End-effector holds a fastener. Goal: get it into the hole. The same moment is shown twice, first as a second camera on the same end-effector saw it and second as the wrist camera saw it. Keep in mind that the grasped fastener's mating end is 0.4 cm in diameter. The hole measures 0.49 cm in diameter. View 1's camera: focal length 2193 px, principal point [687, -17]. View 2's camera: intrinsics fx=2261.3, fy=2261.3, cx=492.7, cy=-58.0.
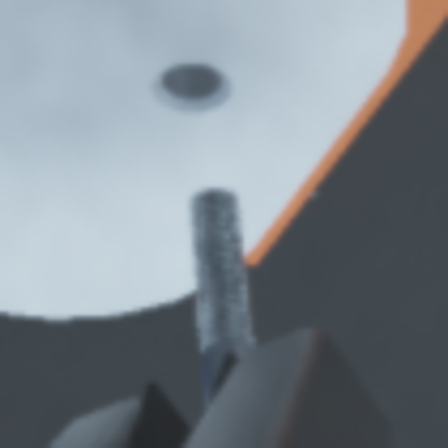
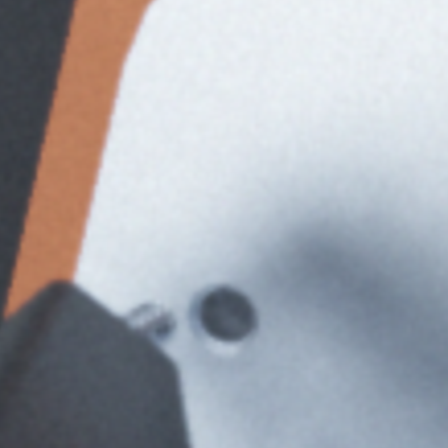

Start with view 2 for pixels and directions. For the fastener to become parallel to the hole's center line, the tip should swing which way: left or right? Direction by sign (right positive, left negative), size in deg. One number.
-6
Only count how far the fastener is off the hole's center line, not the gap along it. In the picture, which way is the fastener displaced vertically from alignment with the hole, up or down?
Up
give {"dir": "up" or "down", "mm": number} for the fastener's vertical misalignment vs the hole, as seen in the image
{"dir": "up", "mm": 2.6}
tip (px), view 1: [213, 199]
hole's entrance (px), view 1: [192, 88]
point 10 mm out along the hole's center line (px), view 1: [189, 187]
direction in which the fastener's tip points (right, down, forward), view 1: [-0.20, -0.79, 0.58]
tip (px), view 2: [155, 324]
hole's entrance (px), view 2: [223, 318]
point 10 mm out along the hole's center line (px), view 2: [178, 361]
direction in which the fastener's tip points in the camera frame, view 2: [0.34, -0.11, 0.93]
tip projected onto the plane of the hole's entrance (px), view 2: [197, 287]
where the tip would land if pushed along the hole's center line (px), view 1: [215, 110]
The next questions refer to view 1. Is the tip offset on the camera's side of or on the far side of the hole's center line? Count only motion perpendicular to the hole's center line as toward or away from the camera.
far side
